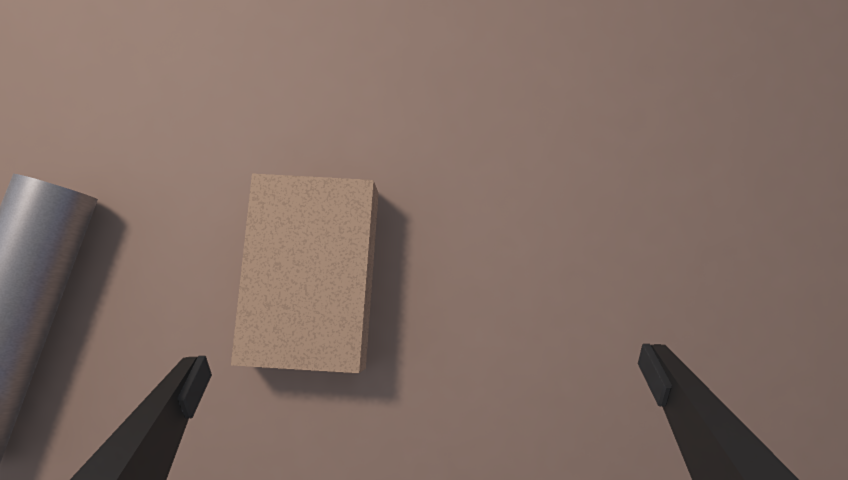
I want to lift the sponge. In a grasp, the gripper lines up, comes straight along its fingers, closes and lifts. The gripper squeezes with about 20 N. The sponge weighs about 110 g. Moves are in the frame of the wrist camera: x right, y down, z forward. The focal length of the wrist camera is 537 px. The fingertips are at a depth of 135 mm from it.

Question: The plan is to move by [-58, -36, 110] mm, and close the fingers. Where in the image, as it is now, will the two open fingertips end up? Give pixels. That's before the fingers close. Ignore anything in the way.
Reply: [178, 229] and [414, 223]

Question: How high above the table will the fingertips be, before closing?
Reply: 39 mm

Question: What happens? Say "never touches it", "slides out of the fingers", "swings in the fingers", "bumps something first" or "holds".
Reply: never touches it

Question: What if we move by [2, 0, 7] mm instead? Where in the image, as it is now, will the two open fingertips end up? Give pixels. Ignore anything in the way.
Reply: [227, 358] and [636, 347]
